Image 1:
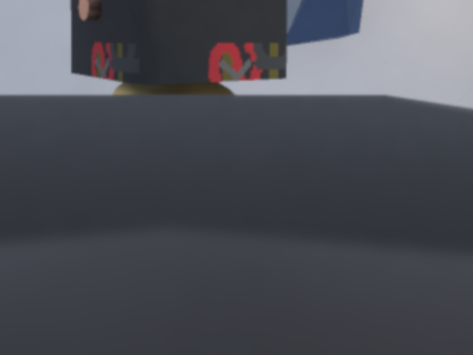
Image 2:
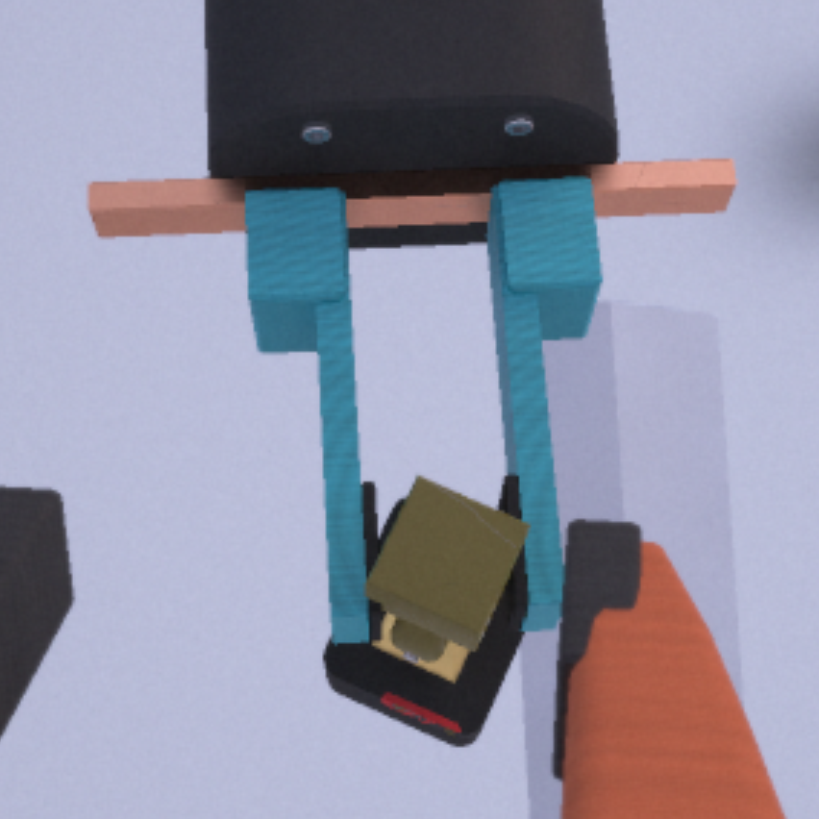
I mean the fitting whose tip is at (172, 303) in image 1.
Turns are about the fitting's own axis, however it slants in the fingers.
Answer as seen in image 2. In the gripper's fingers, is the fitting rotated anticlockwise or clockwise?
clockwise
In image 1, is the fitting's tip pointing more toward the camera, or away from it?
away
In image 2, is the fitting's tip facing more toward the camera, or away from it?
toward
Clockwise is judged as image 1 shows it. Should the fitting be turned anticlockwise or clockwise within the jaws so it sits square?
clockwise
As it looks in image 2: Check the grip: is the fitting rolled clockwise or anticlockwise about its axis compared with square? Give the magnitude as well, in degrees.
clockwise, 28°
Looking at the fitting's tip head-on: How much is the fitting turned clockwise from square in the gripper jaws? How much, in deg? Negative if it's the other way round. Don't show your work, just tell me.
+28
